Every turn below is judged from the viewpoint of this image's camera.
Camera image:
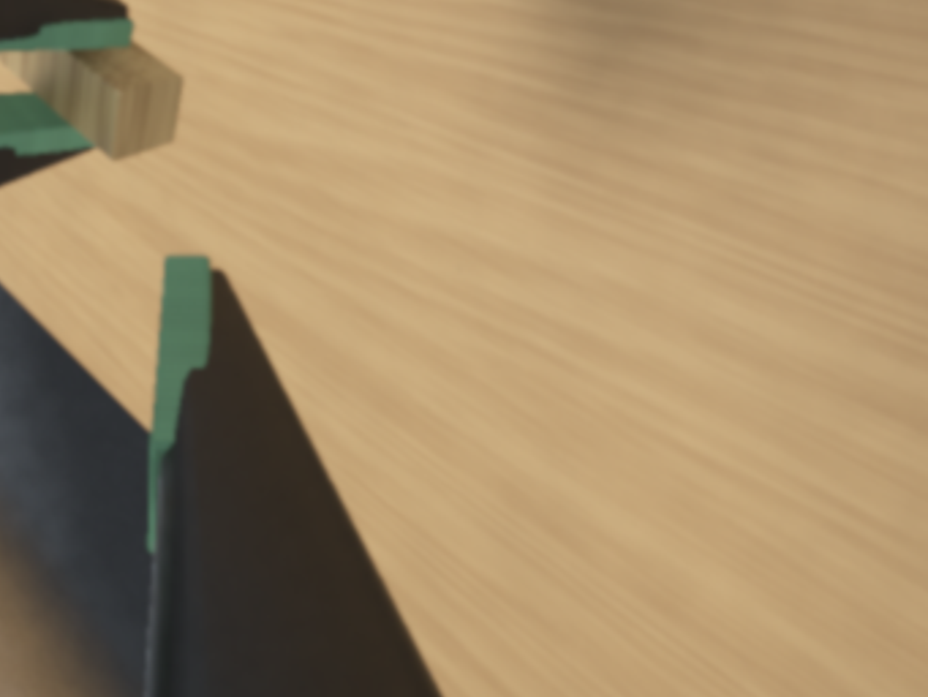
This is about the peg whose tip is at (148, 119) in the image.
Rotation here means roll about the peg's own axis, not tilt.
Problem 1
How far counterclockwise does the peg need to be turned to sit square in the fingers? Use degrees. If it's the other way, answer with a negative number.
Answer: -8

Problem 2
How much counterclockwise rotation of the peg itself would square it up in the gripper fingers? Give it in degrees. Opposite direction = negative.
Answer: -8

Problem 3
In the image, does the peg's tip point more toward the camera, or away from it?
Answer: toward
